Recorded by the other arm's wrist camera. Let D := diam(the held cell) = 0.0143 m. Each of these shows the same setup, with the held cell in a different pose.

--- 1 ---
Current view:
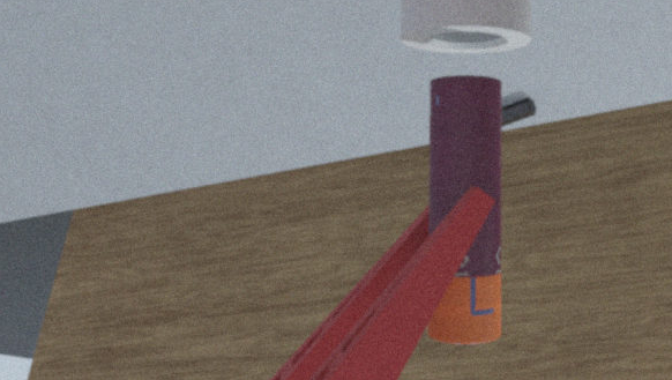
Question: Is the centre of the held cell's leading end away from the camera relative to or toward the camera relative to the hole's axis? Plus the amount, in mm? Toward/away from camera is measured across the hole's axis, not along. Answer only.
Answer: 0.0 mm
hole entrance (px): (465, 41)

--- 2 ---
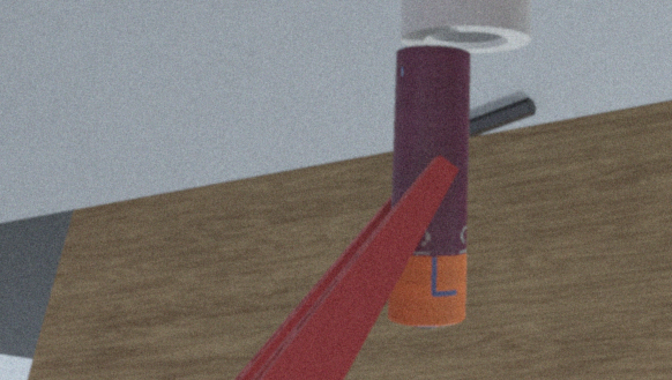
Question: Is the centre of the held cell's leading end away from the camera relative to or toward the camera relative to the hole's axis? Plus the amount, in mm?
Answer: 5.7 mm toward
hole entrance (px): (465, 41)

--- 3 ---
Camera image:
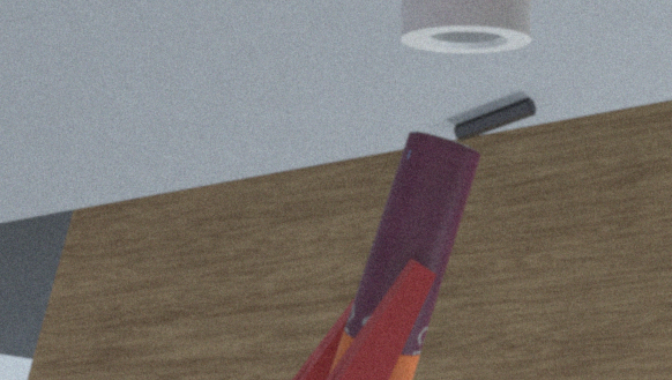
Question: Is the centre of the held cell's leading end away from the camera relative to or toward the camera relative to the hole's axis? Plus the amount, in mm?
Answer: 5.8 mm toward
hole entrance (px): (465, 41)

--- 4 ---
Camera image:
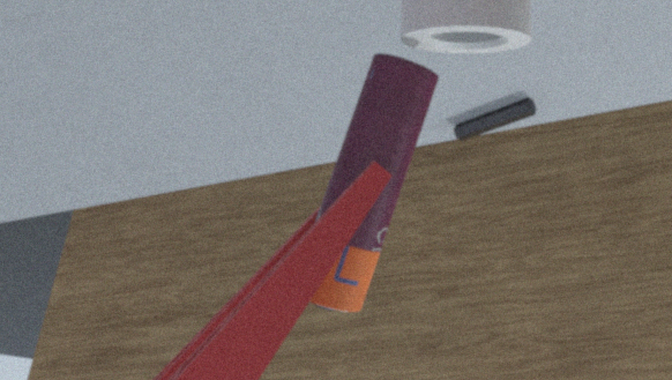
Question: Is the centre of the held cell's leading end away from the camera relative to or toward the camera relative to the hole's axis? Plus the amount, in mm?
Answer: 4.9 mm away
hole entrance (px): (465, 41)

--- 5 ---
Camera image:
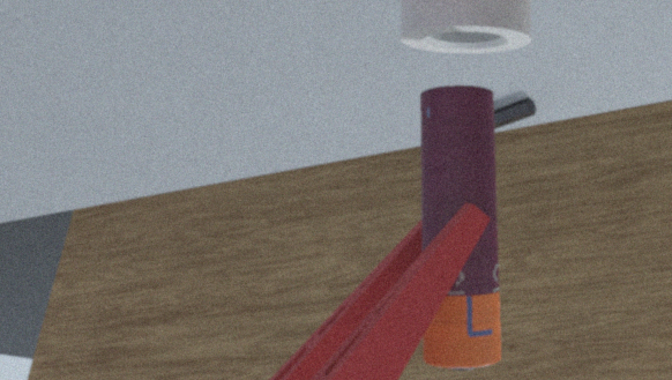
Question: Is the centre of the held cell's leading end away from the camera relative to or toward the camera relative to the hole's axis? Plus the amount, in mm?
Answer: 3.2 mm toward
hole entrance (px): (465, 41)

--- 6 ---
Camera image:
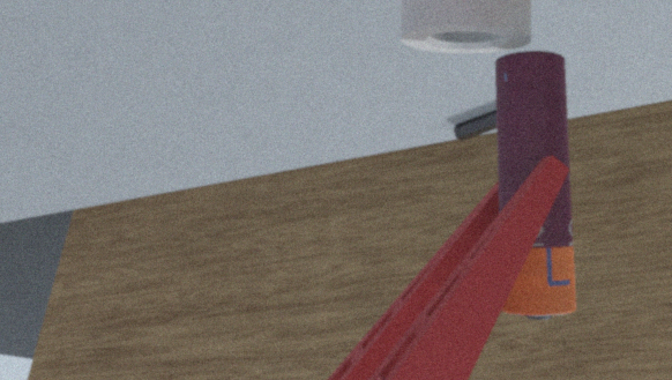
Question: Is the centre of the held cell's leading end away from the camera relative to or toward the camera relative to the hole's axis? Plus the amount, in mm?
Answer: 3.5 mm away
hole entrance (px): (465, 41)
